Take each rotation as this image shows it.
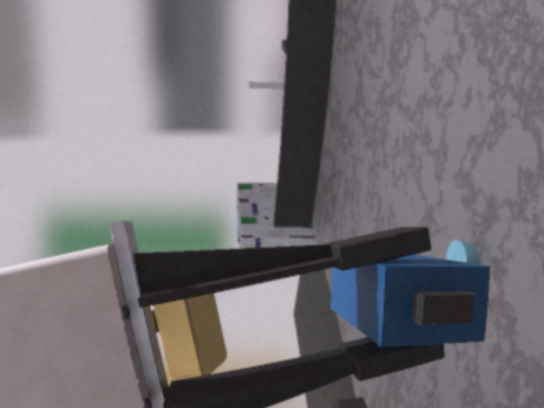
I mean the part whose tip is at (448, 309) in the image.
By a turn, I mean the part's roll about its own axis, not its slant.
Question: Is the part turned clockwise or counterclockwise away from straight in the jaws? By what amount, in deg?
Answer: 12.3° clockwise
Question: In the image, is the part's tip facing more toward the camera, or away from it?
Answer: toward
